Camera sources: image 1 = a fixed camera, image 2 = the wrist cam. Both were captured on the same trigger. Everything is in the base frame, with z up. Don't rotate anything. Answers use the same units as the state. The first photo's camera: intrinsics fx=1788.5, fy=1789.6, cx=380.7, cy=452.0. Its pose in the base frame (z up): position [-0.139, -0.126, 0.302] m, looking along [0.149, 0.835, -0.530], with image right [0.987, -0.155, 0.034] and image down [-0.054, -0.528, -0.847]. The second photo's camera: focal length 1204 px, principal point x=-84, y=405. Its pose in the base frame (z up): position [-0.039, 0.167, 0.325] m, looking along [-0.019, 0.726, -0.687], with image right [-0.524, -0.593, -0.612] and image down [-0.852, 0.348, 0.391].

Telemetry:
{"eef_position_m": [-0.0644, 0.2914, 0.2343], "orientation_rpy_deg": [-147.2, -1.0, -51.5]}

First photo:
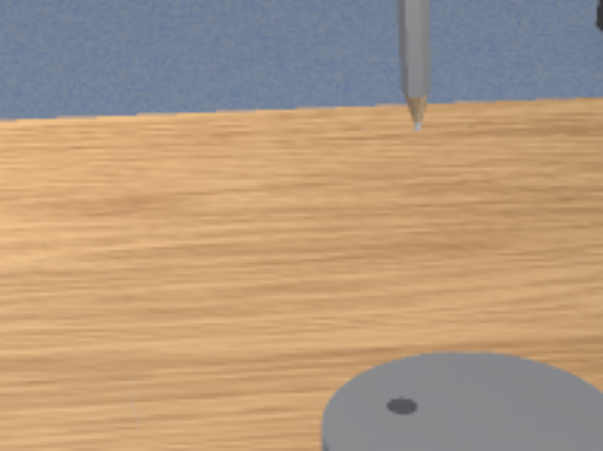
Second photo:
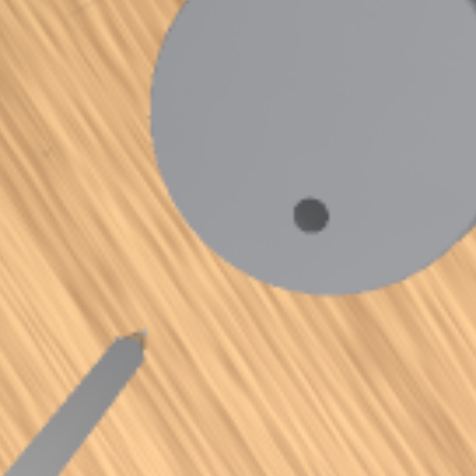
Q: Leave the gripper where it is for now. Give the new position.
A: [-0.0644, 0.2914, 0.2343]
